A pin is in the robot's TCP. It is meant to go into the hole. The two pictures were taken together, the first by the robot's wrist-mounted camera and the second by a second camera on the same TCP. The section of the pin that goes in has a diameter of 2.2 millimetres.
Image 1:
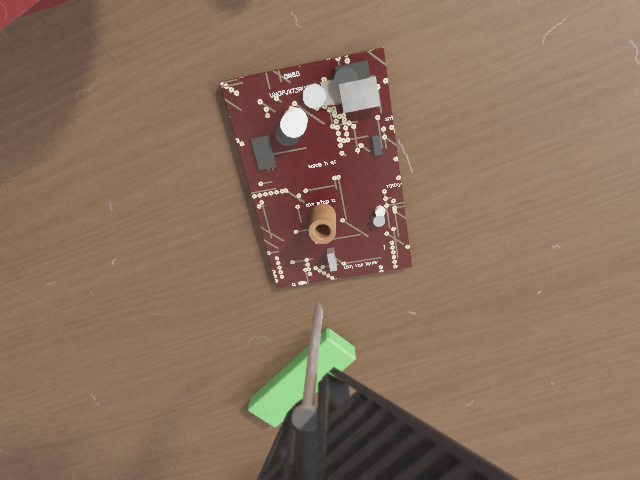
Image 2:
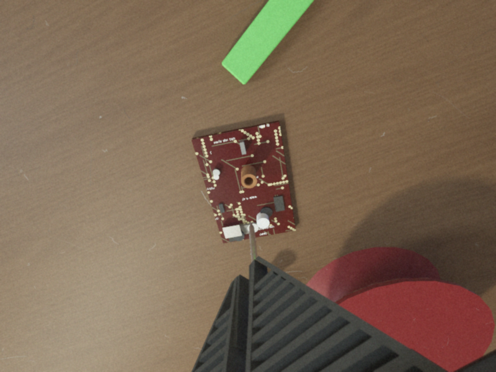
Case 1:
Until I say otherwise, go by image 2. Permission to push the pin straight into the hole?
Yes. It's lined up and straight, so slide it straight in.
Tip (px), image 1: (318, 302)
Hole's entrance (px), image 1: (322, 231)
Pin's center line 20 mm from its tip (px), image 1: (313, 357)
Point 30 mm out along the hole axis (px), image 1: (319, 281)
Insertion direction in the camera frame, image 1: [0.03, -0.44, 0.90]
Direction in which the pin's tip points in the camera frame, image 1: [0.05, -0.41, 0.91]
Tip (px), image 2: (251, 222)
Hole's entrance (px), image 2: (249, 181)
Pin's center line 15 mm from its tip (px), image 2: (253, 247)
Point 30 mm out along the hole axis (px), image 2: (250, 210)
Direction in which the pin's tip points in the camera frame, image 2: [-0.05, -0.45, 0.89]
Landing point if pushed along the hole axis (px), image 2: (249, 181)
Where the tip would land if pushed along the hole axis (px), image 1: (322, 232)
